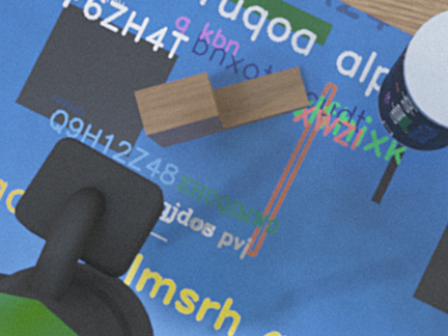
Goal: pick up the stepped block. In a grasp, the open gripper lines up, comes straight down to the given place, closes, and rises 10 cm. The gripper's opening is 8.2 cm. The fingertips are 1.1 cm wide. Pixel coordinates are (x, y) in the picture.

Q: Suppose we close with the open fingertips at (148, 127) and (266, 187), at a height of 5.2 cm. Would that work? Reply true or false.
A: false
